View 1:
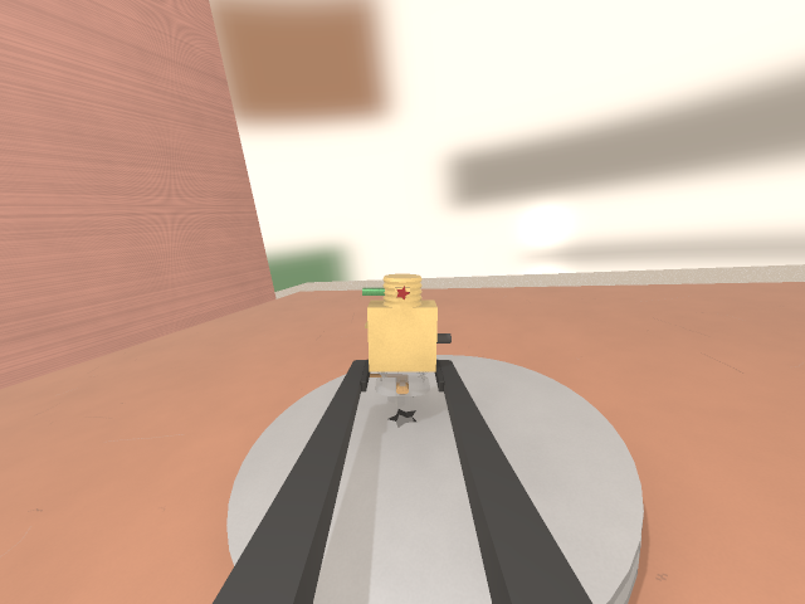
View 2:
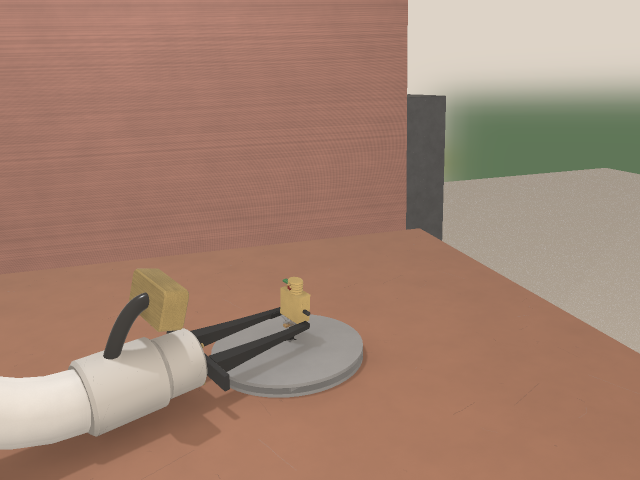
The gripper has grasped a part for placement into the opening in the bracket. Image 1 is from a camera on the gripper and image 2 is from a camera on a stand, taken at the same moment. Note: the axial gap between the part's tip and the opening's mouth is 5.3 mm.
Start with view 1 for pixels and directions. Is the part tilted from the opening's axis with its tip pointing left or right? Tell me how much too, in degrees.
6.8 degrees left
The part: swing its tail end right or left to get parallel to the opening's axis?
left
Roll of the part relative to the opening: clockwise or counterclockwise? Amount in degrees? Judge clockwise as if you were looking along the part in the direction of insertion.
0.0 degrees
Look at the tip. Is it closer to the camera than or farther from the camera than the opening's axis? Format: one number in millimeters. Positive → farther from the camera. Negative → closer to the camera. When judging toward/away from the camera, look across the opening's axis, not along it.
+6
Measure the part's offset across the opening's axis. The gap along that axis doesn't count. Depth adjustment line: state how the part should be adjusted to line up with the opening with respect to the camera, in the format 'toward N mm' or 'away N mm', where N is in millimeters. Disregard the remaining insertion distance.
toward 6 mm
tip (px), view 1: (402, 401)
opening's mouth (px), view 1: (403, 417)
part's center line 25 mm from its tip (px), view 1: (402, 356)
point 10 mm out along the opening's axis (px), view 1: (401, 399)
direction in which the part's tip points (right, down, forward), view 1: [0.00, 0.97, 0.24]
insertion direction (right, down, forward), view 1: [0.12, 0.96, 0.24]
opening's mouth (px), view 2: (289, 339)
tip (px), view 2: (294, 333)
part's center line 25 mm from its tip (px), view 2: (294, 313)
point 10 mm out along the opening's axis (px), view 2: (289, 330)
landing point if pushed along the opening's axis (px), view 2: (294, 337)
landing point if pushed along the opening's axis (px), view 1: (403, 410)
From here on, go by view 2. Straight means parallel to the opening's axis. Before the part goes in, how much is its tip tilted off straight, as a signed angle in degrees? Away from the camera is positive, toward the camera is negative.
+5.6°
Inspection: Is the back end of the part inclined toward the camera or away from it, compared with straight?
The back end is inclined 5.6° toward the camera.
